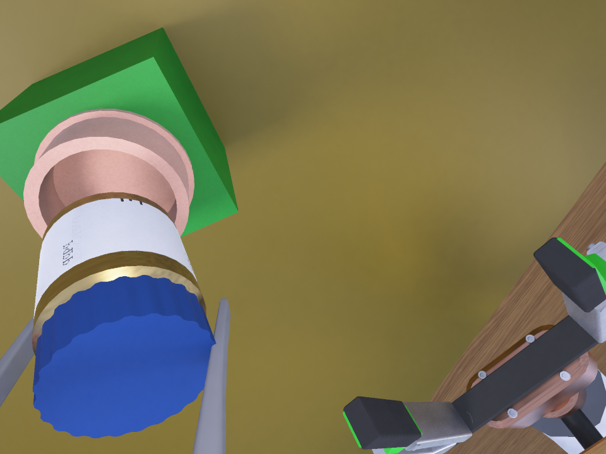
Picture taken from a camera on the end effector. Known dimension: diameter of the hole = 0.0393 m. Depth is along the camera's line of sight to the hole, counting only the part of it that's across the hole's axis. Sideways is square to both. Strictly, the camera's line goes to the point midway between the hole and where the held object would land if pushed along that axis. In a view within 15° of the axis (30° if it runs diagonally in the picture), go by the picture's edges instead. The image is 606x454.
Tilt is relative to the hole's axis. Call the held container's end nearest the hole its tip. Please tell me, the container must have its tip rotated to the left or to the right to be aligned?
To the right.
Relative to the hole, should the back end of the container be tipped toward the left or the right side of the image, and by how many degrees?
Toward the left side, 11 degrees
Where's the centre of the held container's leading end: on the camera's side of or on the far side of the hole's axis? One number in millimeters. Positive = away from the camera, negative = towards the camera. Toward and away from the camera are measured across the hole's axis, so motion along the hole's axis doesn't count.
5
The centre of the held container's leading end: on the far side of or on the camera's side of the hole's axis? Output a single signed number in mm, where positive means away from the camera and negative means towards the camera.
5
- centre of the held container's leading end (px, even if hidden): (114, 243)
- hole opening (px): (111, 208)
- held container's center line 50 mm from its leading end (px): (134, 376)
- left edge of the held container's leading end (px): (51, 237)
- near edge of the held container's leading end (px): (126, 196)
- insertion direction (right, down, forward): [-0.24, -0.53, 0.82]
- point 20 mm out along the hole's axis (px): (100, 245)
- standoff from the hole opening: 12 mm
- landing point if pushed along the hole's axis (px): (119, 222)
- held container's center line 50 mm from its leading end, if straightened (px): (78, 390)
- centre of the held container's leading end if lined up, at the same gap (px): (105, 228)
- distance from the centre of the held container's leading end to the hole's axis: 6 mm
